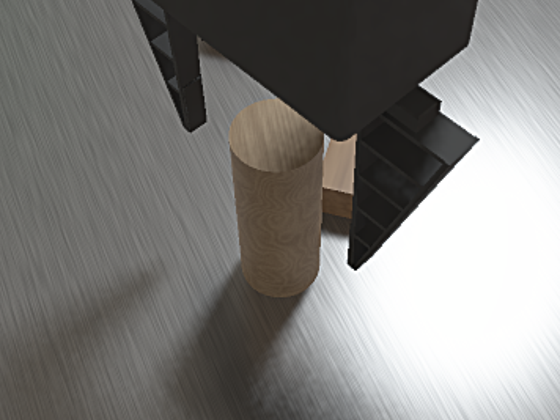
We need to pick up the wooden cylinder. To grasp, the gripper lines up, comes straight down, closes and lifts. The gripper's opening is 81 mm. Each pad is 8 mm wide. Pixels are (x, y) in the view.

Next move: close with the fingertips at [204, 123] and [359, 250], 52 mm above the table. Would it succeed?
Yes.
